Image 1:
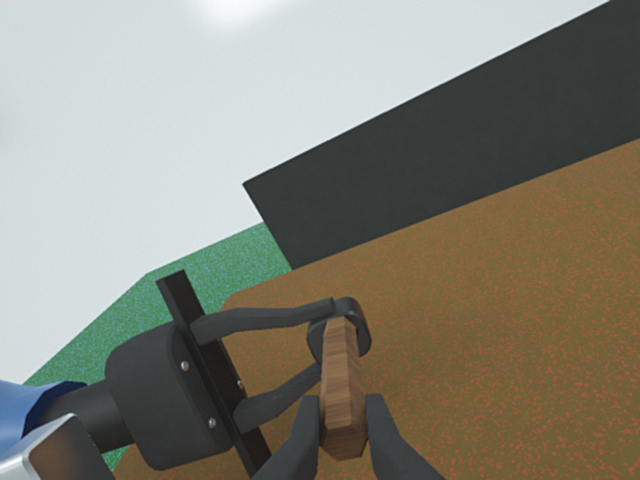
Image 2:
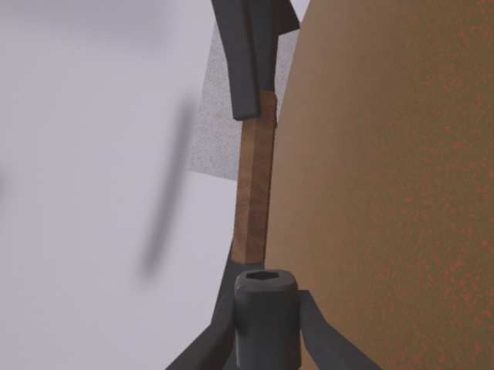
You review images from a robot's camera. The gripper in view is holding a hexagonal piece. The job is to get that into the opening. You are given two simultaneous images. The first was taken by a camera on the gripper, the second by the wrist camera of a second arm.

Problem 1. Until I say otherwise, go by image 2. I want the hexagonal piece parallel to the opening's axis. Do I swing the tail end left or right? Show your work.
Tip at (248, 261)
50 mm back along its center line: (257, 145)
If it were straight, that would be at (244, 146)
The difference has a component of 13.4 px right
At about 2.29 px/mm, that's 13.4 / 2.29 = 5.9 mm
Its tail end leans asin(5.9 / 50) = 7° that way, so its tip points left
So: Left
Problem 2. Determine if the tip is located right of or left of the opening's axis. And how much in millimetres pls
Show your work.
Tip at (248, 261), opening at (262, 275)
Gap along the axis ≈ 5.9 mm
Pushed straight in, it lands at (248, 275)
Its miss has a component of 13.6 px left
Scale that way ≈ 2.34 px/mm
Offset = 13.6 / 2.34 = 5.8 mm
So: 5.8 mm left
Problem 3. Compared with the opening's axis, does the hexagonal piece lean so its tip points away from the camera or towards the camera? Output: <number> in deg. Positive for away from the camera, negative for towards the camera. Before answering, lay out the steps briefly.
If it were straight, the hexagonal piece would be seen about 79° from end-on
It's seen about 76° from end-on
Its tail end leans 79 - 76 = 3° towards the camera, so its tip points away from the camera
So: 3
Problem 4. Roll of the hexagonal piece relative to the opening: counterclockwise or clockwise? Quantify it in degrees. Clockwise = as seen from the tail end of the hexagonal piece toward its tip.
9° clockwise
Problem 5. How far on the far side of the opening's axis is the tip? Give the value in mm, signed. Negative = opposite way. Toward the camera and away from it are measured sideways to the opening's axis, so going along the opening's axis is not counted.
0.2
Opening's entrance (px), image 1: (343, 336)
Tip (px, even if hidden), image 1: (339, 329)
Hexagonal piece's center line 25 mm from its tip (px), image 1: (340, 357)
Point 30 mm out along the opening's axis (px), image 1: (345, 361)
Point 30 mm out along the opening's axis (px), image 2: (259, 204)
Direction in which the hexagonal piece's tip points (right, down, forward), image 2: [-0.08, 1.00, -0.02]
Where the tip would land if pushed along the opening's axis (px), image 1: (339, 325)
